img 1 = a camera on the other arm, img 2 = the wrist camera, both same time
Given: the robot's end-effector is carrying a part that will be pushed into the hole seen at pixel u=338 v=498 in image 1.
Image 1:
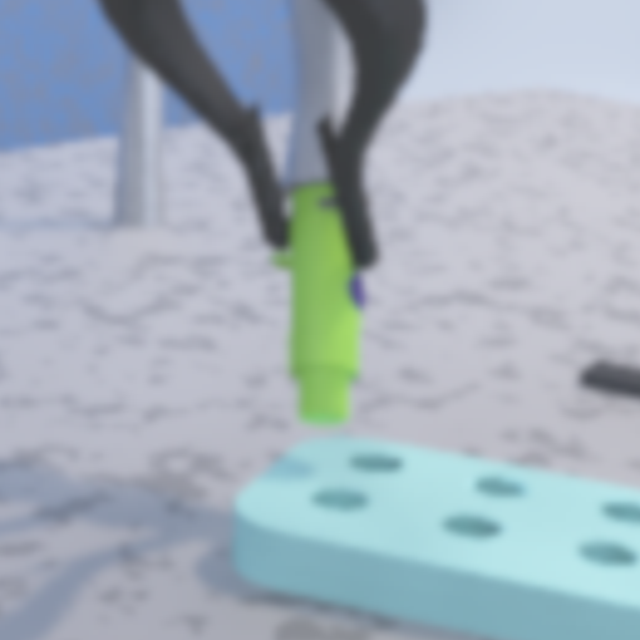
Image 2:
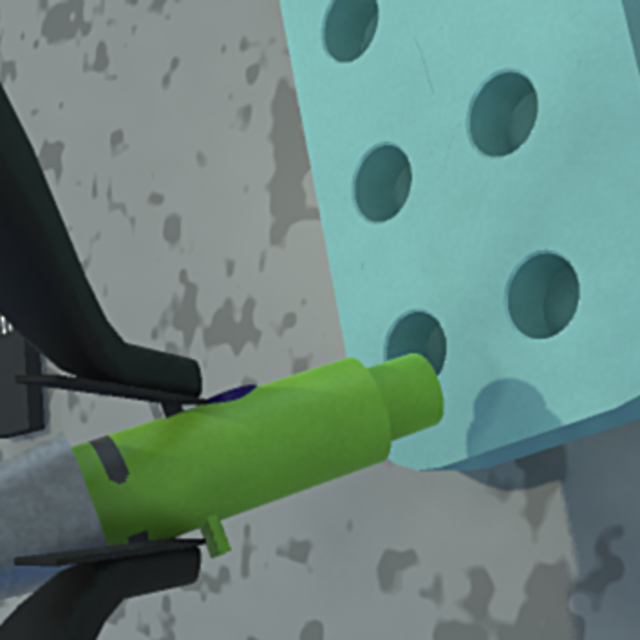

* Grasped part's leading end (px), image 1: (323, 420)
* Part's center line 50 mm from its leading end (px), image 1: (326, 155)
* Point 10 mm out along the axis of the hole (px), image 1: (343, 443)
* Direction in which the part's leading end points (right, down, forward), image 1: [-0.06, 0.99, -0.16]
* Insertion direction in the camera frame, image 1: [-0.01, 0.92, 0.39]
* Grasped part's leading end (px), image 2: (425, 388)
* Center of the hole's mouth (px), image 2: (541, 296)
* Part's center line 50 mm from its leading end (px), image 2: (6, 533)
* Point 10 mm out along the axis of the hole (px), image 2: (491, 285)
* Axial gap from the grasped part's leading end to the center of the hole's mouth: 8.8 mm
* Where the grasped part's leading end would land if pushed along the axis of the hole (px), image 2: (470, 393)
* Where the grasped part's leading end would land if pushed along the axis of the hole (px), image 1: (319, 466)
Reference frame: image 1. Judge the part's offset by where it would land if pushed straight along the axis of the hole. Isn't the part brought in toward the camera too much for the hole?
No
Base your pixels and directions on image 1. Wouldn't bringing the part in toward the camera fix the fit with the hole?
Yes
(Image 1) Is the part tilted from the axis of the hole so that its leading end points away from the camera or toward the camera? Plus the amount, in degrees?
Toward, 32 degrees
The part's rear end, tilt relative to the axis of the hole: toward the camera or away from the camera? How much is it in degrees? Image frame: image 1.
Away, 32 degrees
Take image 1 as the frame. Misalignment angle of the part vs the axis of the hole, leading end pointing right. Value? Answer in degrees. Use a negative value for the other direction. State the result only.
3
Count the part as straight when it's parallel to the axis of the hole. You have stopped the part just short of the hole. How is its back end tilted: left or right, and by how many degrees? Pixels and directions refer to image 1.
Left, 3°
